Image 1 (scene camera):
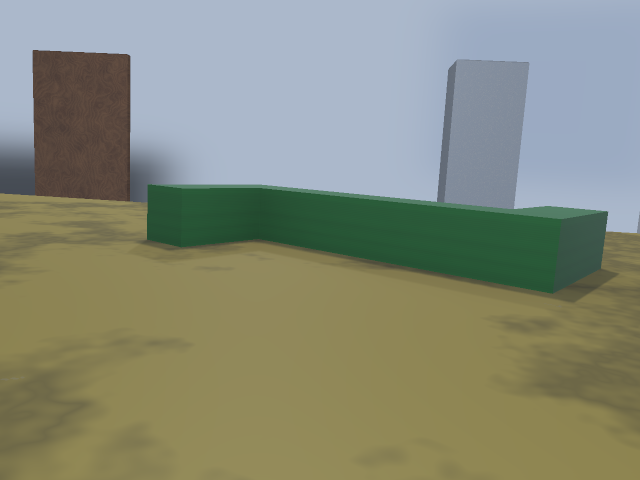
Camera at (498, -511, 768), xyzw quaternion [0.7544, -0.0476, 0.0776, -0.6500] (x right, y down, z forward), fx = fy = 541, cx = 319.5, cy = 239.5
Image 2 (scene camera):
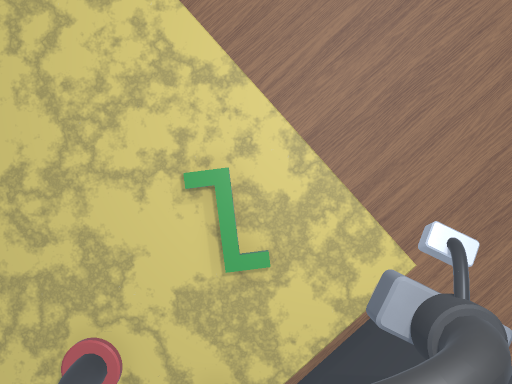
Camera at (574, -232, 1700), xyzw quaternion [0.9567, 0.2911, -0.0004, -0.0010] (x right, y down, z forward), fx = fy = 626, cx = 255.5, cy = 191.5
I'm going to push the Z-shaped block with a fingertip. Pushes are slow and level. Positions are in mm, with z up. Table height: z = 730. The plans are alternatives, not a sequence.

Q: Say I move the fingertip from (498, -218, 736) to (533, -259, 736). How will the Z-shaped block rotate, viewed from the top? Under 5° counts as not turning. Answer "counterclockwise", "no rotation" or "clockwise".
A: no rotation

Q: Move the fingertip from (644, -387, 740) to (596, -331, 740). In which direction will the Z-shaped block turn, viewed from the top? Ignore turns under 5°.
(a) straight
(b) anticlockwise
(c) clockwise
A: a

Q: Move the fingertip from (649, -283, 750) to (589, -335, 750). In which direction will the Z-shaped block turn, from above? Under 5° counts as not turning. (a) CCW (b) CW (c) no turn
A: b

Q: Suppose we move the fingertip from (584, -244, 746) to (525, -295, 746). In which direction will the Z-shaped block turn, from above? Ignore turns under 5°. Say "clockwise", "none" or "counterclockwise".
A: counterclockwise

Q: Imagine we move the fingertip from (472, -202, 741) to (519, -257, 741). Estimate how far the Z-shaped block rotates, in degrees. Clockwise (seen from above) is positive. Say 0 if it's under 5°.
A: 0

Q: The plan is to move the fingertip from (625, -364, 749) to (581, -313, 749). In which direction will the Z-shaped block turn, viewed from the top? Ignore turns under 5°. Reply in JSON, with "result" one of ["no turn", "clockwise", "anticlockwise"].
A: {"result": "no turn"}

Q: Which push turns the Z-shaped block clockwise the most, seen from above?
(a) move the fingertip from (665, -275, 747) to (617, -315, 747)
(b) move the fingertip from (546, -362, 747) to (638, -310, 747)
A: (a)

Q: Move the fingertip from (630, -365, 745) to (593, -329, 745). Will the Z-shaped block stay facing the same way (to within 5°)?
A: Yes.

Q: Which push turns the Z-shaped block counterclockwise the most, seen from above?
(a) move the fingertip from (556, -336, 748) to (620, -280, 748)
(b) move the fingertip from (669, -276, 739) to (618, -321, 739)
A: (a)

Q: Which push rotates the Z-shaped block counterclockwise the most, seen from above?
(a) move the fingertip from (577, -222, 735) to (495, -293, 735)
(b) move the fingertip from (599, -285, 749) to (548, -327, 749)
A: (a)
